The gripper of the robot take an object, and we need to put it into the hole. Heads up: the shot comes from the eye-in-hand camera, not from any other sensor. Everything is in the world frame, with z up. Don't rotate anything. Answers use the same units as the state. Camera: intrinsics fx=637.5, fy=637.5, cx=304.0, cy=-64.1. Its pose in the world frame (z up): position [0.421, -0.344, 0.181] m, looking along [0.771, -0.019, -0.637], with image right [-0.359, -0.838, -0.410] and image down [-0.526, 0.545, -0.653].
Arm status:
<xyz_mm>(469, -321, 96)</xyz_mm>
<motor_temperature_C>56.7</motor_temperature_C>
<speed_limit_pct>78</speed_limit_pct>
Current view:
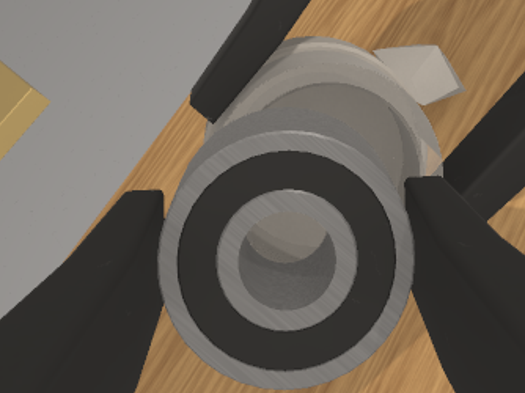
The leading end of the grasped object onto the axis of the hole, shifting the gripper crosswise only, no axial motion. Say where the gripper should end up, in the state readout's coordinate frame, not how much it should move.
(466, -328, 91)
